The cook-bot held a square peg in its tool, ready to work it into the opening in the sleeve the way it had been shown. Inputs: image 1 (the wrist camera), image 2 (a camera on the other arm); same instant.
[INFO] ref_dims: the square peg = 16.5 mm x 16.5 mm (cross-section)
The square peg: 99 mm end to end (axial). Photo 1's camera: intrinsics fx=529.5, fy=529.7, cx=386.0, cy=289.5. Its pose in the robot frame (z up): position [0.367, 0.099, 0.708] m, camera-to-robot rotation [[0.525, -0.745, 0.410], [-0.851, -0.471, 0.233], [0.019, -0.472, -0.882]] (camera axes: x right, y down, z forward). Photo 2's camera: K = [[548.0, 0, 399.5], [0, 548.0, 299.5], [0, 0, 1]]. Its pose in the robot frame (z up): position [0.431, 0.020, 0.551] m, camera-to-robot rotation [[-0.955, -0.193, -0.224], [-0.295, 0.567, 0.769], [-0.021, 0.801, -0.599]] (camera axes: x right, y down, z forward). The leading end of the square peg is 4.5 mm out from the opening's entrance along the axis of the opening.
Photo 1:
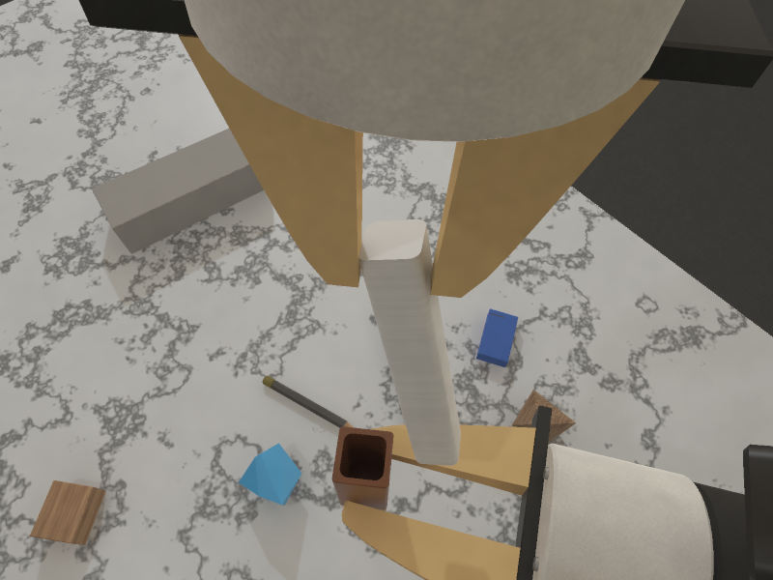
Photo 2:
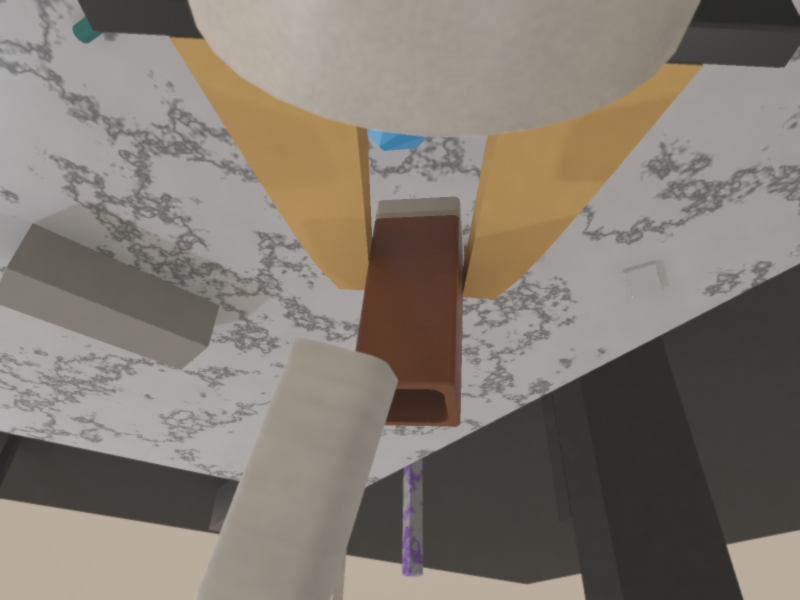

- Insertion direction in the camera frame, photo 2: [0.08, -0.81, 0.58]
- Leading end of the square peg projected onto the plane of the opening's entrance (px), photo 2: (351, 338)
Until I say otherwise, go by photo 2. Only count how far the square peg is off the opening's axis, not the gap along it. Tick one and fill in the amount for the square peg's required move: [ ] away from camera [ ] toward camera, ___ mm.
Away from camera, 25.8 mm
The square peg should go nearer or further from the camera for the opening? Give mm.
Further, 25.8 mm.
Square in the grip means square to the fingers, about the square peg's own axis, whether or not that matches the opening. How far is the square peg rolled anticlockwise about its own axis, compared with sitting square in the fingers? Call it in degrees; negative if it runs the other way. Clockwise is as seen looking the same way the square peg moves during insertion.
-5
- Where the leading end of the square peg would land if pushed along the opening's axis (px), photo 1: (437, 448)
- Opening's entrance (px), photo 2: (407, 406)
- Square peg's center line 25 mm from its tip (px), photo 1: (429, 406)
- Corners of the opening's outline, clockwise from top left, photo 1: (344, 432), (387, 437), (382, 481), (338, 476)
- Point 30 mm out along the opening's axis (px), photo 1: (361, 432)
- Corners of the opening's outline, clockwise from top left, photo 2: (362, 388), (443, 389), (449, 423), (376, 421)
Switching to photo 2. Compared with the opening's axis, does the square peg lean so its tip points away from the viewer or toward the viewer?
Toward
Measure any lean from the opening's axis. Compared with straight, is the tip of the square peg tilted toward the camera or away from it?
The tip is tilted 16° toward the camera.
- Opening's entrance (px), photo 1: (363, 456)
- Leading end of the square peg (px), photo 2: (348, 360)
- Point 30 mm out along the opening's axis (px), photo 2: (395, 556)
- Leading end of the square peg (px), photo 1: (438, 444)
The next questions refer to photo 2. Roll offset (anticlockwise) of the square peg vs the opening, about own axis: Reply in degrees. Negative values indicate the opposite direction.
-3
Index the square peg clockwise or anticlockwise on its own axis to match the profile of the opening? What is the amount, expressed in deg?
Anticlockwise, 3 degrees
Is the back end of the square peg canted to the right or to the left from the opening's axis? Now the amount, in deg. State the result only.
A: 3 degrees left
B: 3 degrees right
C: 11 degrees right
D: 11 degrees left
D
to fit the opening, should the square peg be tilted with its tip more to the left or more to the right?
left
